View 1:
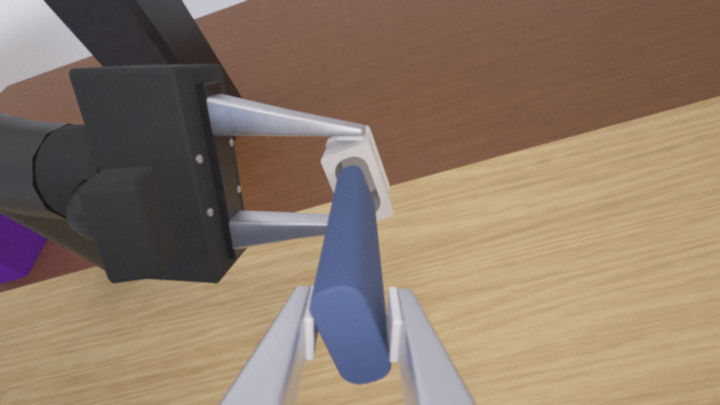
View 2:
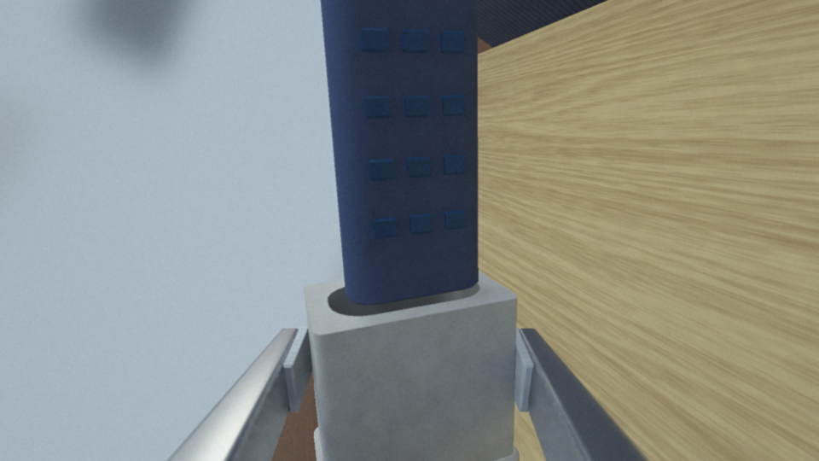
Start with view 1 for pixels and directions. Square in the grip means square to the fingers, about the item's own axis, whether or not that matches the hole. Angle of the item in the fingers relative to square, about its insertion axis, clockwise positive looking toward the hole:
-21.3°
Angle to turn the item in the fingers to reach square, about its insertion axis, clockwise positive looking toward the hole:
+21.3°
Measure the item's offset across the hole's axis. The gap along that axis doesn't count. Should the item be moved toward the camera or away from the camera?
toward the camera
